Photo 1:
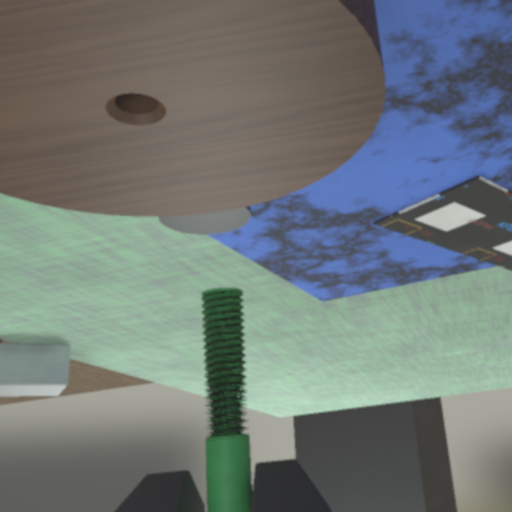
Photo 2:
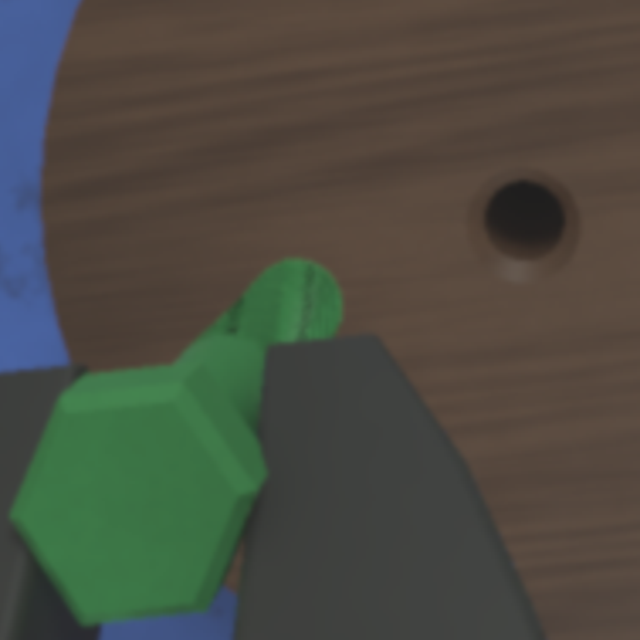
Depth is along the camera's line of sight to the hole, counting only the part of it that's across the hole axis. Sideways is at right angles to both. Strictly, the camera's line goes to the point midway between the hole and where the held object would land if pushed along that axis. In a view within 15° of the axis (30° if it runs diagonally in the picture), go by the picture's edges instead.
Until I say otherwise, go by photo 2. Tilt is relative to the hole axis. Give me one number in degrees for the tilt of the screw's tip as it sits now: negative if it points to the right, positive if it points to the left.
-2°
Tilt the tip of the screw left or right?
Left
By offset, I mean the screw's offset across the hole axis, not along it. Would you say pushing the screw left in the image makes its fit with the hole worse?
Yes
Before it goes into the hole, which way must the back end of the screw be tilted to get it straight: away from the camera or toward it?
The back end must be tilted 6° away from the camera.
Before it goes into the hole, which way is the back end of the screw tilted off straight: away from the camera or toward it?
The back end is tilted 6° toward the camera.
